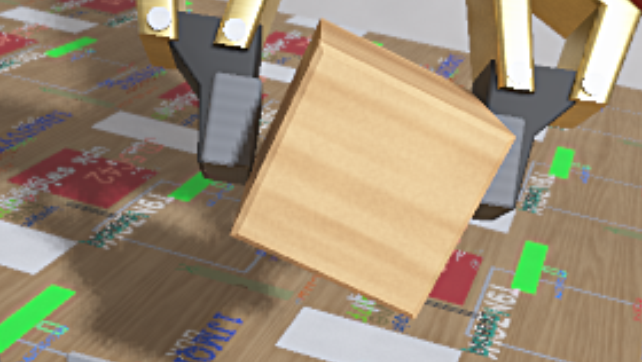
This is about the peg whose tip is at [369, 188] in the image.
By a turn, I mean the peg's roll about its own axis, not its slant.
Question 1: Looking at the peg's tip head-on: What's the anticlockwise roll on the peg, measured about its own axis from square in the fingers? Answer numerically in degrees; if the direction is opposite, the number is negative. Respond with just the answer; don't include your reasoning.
-17
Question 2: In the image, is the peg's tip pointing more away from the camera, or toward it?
toward
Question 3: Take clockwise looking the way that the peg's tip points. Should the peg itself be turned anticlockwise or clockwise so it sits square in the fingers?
clockwise
